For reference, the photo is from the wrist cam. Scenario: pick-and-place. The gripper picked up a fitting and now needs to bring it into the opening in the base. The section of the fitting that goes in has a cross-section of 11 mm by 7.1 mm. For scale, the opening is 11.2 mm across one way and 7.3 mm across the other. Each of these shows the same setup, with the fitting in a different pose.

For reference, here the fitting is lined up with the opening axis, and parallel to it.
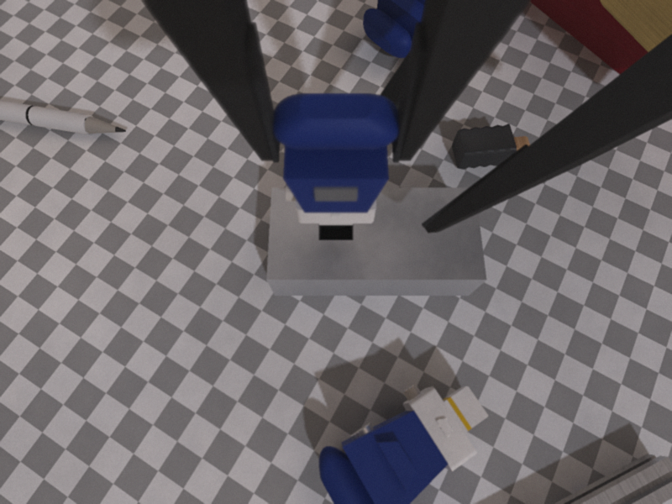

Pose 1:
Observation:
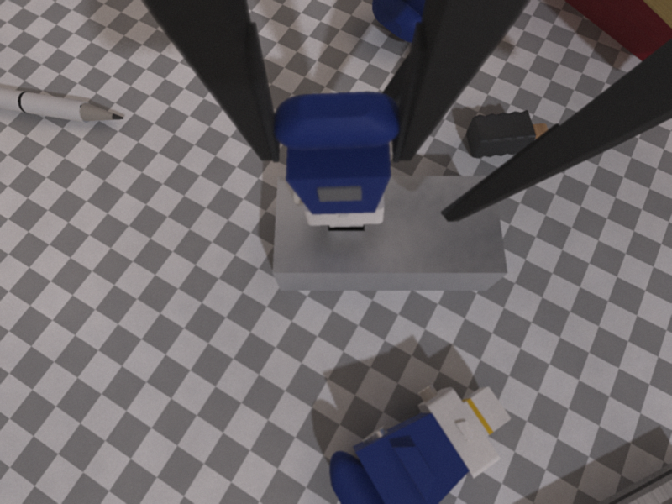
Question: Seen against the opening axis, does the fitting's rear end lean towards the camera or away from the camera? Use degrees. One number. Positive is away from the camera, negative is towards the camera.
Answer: 1
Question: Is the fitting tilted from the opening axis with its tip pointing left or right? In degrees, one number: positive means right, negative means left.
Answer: 4
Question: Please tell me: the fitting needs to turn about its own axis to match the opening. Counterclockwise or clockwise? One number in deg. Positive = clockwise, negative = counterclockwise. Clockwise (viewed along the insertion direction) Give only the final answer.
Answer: 0

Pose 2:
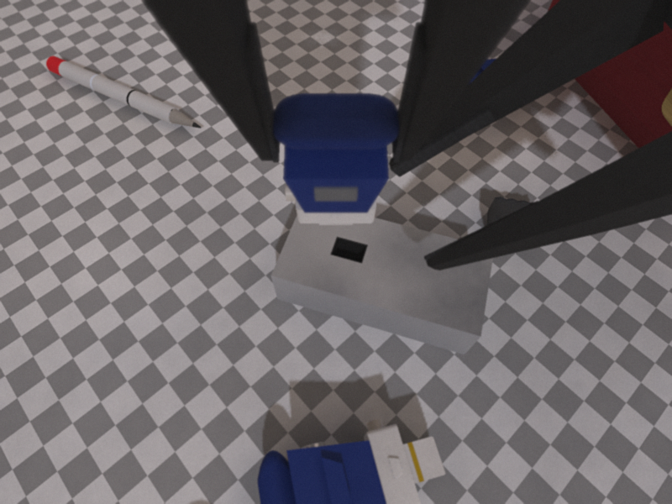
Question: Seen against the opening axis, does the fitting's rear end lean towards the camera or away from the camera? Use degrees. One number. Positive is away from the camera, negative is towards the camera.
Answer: -9
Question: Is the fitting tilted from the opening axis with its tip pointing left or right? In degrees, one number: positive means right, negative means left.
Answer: 0
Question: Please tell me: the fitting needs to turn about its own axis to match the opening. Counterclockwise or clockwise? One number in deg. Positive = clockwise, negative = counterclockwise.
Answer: 17

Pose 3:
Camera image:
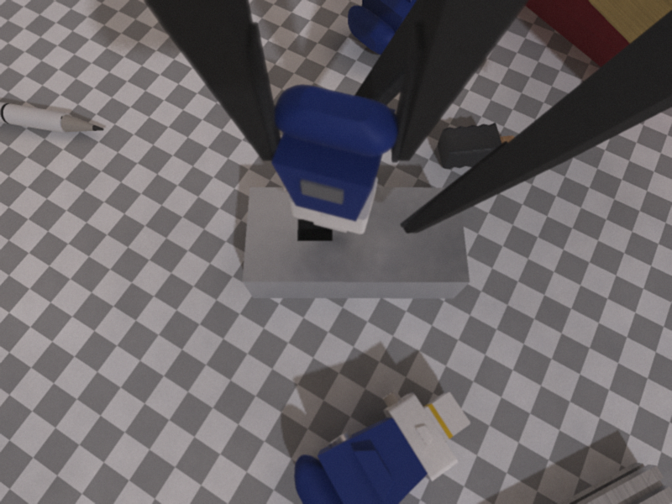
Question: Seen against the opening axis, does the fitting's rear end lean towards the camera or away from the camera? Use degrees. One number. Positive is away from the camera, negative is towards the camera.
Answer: 2
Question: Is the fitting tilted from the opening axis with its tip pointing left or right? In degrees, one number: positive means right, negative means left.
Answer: -1
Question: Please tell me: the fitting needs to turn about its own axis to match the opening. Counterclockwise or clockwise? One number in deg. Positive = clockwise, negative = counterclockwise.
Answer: -16

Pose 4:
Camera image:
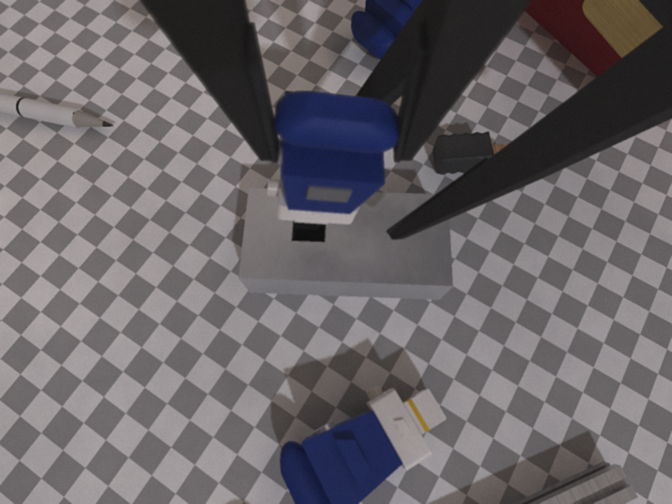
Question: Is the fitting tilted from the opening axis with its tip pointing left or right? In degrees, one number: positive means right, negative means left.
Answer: -10
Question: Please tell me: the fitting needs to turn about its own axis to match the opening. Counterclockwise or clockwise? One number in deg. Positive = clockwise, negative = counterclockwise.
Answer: 2

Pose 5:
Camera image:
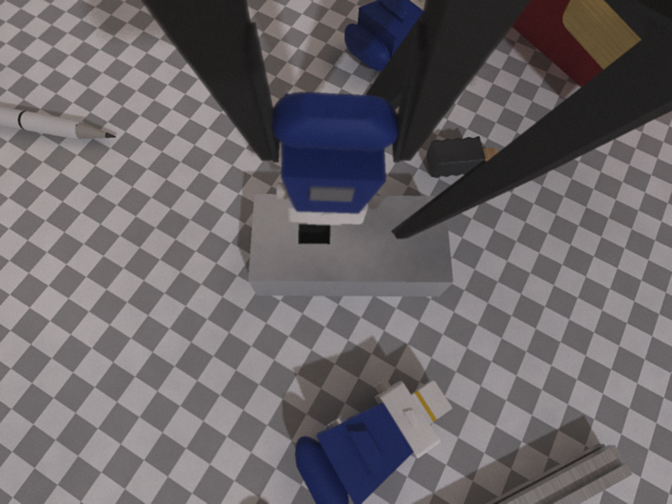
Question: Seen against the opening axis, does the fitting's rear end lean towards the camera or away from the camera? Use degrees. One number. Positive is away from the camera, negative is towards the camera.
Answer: 0
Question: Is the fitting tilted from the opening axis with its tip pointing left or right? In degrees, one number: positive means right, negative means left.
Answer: -3
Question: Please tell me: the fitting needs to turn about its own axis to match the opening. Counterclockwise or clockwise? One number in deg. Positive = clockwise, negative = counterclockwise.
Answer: 0

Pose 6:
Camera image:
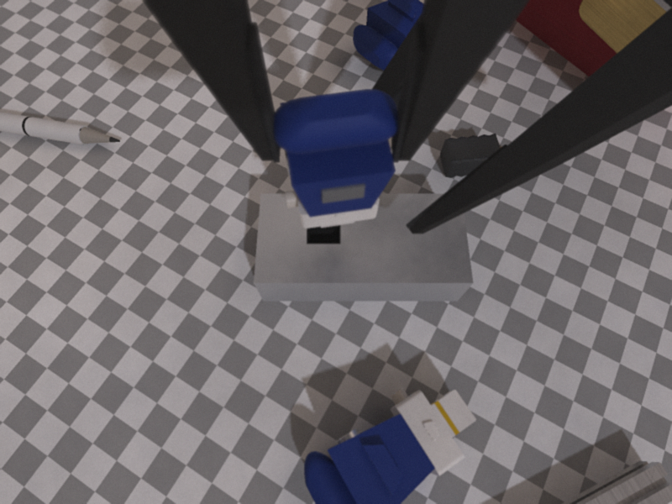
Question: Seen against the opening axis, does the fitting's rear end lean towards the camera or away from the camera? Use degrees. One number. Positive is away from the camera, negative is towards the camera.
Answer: -3
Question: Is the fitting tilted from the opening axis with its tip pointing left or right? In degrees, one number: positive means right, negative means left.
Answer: 0
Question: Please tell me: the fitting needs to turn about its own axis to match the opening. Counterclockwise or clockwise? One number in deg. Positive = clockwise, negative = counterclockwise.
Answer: 9

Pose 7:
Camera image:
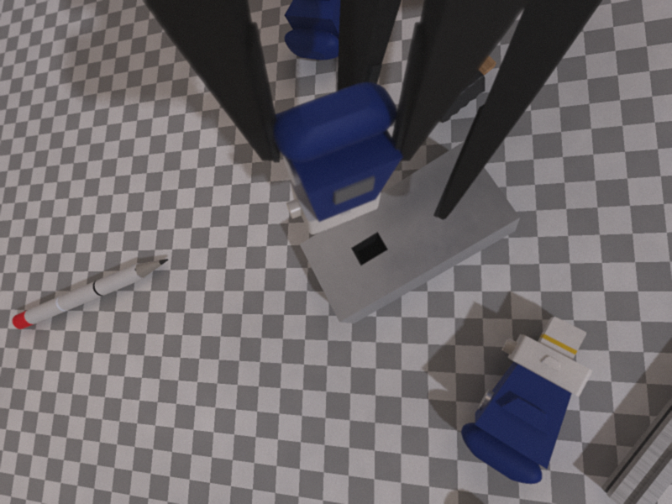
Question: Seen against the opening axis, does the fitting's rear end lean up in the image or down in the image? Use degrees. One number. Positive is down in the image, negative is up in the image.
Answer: -10
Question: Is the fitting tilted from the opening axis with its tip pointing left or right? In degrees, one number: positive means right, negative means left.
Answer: -17
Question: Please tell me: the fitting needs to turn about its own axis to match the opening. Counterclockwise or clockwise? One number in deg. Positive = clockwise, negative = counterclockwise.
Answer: -3
